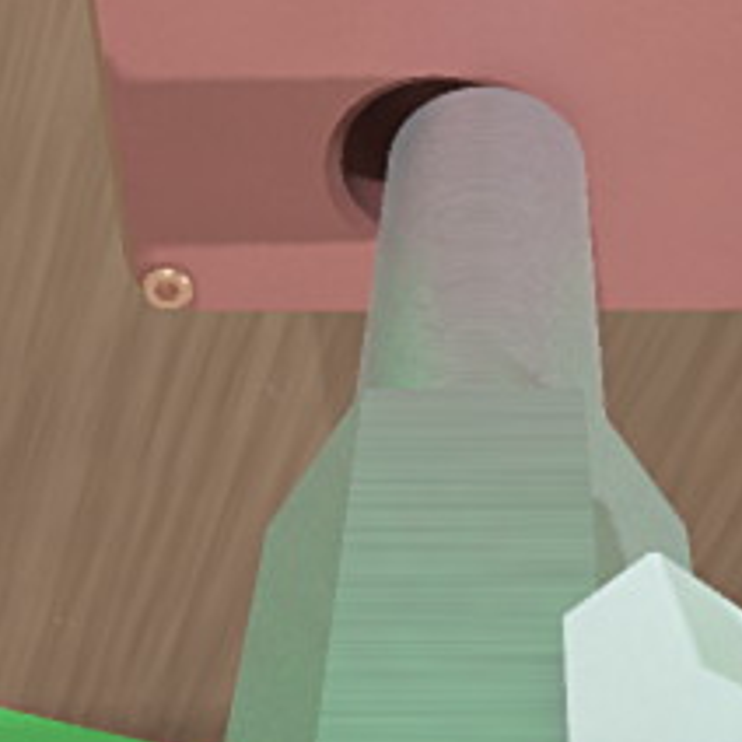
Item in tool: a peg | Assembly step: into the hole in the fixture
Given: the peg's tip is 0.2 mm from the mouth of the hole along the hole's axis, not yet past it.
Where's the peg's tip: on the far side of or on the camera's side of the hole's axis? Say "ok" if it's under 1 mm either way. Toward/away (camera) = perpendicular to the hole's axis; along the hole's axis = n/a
Camera's side
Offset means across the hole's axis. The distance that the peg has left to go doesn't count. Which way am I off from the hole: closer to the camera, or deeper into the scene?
Closer to the camera.
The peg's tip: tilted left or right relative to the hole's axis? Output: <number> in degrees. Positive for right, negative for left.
0
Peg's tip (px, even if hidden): (487, 160)
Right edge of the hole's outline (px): (533, 177)
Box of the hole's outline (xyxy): [339, 89, 533, 250]
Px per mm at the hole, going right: 9.0
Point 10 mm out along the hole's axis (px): (431, 227)
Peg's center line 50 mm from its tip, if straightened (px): (476, 526)
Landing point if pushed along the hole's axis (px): (487, 160)
